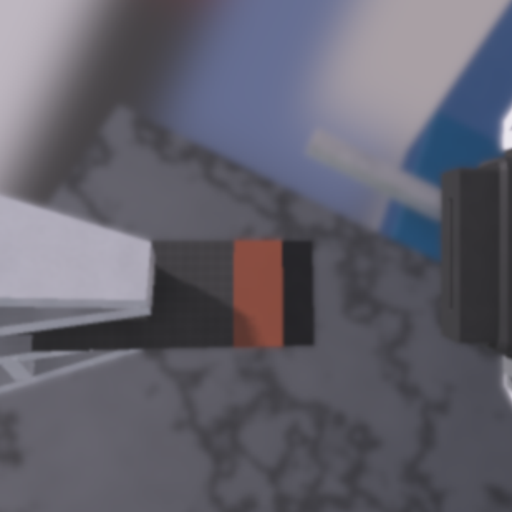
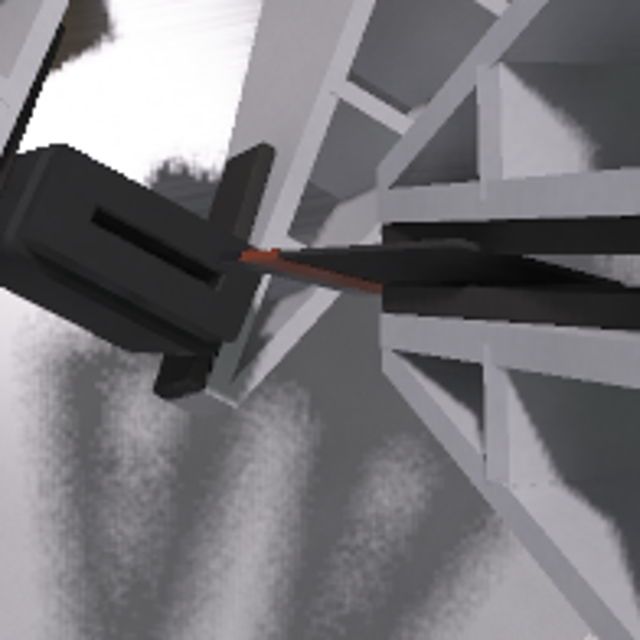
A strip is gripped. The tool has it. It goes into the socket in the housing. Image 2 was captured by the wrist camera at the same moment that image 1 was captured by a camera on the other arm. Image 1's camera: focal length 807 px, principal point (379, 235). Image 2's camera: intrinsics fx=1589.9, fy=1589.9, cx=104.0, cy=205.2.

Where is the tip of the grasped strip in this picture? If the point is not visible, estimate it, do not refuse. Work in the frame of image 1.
(313, 292)
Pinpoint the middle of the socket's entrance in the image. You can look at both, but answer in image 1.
(449, 255)
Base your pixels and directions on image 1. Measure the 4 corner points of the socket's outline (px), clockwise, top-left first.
(448, 200), (451, 200), (451, 310), (448, 309)
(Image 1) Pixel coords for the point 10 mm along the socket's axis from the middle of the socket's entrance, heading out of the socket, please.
(374, 255)
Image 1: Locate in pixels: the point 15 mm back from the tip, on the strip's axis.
(192, 293)
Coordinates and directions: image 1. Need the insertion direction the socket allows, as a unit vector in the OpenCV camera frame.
[0.98, 0.00, 0.18]
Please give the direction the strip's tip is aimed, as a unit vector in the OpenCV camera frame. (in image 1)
[0.98, 0.00, 0.17]
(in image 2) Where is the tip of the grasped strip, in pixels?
(289, 274)
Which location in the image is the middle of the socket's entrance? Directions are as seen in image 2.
(158, 248)
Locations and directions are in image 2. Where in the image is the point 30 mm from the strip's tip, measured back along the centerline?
(510, 266)
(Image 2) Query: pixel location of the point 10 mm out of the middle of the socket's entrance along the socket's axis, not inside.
(206, 244)
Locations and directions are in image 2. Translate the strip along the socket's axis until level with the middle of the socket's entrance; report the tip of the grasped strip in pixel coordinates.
(196, 278)
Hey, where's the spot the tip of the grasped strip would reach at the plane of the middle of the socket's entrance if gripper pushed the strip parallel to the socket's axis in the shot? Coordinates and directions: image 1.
(448, 290)
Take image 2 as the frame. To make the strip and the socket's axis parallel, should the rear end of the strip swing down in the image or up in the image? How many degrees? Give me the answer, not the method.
0 deg
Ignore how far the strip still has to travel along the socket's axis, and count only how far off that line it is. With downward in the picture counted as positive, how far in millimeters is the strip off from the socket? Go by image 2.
+3.0 mm
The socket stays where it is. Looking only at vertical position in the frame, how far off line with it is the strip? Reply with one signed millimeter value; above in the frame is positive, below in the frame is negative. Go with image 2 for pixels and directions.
-3.0 mm
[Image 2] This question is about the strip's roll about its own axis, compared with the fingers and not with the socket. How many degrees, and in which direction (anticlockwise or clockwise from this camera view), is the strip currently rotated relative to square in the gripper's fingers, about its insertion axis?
14°, clockwise
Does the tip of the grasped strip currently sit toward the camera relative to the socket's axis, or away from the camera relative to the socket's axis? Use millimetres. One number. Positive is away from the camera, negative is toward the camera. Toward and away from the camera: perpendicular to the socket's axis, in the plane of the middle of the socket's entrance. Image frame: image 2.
+3.7
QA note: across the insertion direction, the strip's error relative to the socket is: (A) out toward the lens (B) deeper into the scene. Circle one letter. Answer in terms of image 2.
B
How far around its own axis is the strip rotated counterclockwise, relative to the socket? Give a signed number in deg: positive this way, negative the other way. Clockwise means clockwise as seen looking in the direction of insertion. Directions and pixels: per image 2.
+14
